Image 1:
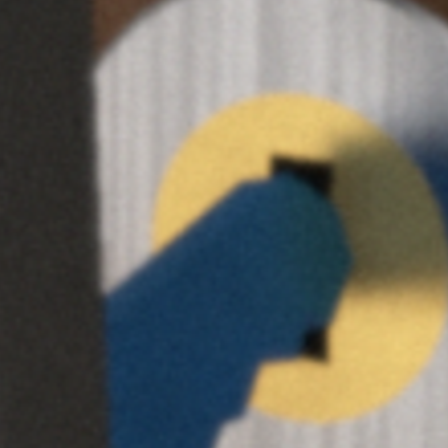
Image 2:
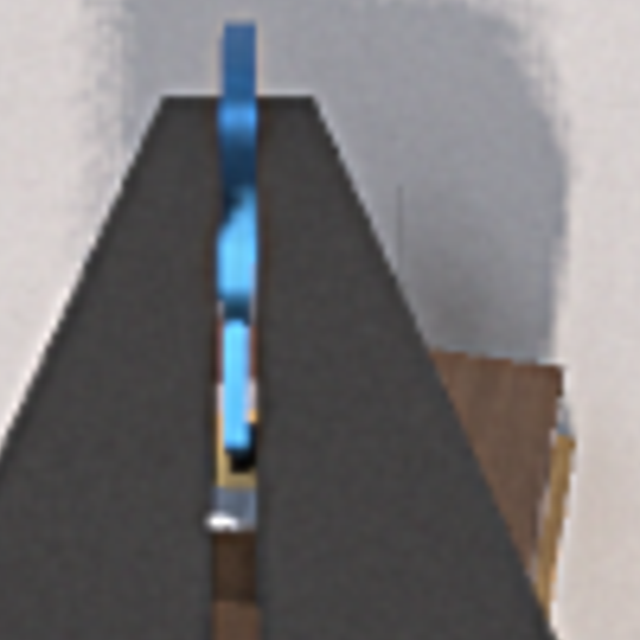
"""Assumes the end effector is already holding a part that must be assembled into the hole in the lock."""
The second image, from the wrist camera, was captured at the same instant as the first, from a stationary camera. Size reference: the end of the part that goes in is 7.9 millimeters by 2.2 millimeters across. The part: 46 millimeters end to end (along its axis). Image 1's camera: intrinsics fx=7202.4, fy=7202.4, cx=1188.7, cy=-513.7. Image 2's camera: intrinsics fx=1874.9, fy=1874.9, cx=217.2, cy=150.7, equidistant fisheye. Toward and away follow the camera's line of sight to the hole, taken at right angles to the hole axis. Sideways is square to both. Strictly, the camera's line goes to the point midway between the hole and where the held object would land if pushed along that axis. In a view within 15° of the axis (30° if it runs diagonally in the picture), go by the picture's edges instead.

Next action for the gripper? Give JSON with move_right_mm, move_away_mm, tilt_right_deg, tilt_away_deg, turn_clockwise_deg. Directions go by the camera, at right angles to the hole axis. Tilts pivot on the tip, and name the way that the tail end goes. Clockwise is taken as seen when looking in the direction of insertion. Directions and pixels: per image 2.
{"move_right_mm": 1.4, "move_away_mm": 0.8, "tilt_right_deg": 0, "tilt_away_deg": -10, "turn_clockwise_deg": 14}
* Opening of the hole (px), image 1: (300, 258)
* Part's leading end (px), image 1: (323, 238)
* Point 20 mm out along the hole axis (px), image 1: (54, 376)
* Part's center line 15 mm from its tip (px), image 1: (155, 386)
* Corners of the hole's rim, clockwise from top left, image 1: (270, 152), (333, 160), (330, 364), (267, 355)
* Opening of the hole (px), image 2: (249, 448)
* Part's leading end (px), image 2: (235, 450)
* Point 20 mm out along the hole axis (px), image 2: (250, 298)
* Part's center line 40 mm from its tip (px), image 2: (238, 100)
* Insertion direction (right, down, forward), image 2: [0.00, 0.86, 0.51]
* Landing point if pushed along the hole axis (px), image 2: (235, 453)
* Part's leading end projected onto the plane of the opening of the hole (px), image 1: (327, 236)
